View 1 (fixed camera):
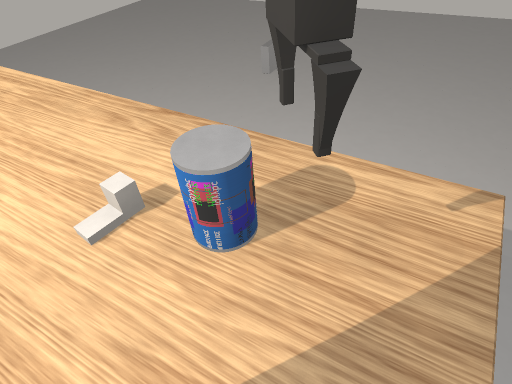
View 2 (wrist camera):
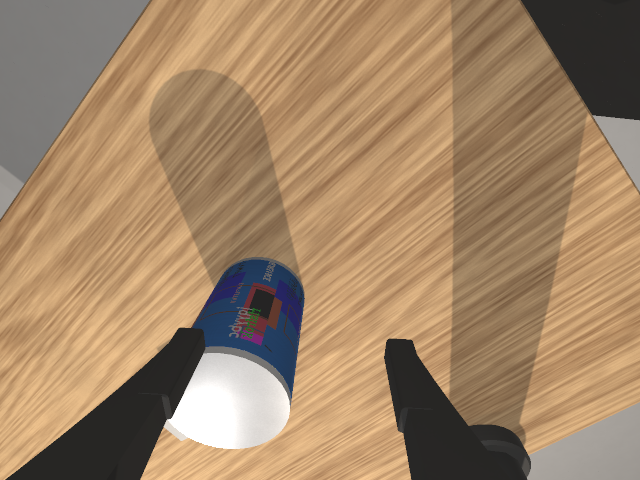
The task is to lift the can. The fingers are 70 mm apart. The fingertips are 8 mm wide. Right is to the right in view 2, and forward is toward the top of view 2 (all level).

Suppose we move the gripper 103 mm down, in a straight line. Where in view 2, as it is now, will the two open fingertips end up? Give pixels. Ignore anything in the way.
(257, 235) and (363, 240)

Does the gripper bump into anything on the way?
No.
